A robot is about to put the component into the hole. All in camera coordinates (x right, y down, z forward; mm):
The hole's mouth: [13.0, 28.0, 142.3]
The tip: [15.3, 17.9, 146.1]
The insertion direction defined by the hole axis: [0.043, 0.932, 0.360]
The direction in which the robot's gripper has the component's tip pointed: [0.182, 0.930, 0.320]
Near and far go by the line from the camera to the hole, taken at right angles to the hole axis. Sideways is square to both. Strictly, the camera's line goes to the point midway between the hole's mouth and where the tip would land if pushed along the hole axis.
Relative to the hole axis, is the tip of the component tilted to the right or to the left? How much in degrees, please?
Right, 8°

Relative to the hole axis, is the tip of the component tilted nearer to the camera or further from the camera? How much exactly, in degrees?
Nearer, 1°

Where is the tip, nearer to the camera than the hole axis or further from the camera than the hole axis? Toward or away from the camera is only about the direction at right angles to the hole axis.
Further

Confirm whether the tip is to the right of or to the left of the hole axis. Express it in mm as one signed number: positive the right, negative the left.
2.0
